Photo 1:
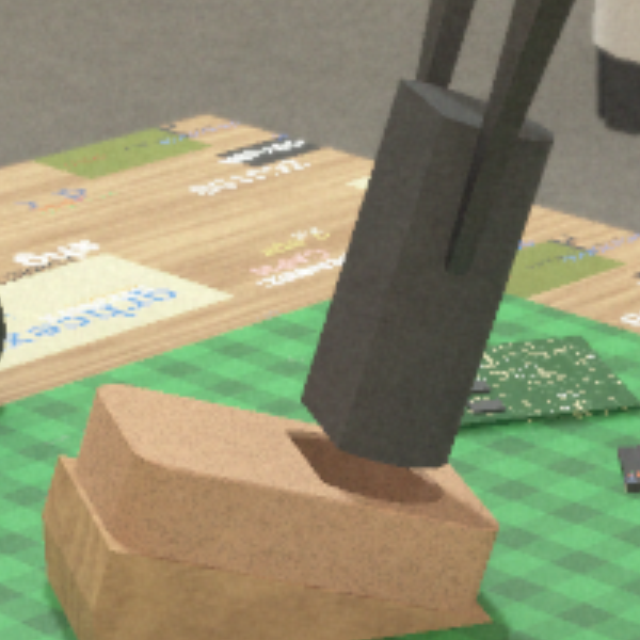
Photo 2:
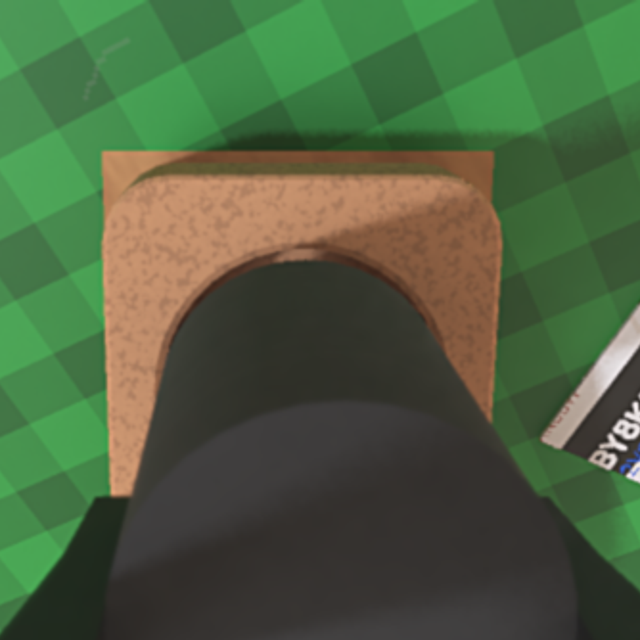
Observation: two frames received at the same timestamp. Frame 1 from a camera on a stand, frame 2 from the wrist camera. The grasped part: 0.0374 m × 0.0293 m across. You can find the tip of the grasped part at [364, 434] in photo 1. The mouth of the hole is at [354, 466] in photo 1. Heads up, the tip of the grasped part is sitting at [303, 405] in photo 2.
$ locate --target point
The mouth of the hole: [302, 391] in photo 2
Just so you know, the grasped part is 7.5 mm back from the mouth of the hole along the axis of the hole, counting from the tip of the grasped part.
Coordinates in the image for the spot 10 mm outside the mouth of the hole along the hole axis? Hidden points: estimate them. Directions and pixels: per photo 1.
[368, 423]

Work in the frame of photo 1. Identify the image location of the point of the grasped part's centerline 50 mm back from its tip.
[435, 211]

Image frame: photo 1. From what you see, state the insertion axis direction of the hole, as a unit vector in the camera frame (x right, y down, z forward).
[-0.30, 0.90, 0.31]

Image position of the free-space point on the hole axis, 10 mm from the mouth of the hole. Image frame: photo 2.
[305, 410]

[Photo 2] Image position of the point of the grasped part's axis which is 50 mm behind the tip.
[324, 535]

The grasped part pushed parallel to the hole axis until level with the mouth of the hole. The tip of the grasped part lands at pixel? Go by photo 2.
[301, 391]

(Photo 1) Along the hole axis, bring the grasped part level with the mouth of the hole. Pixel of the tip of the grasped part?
[354, 466]
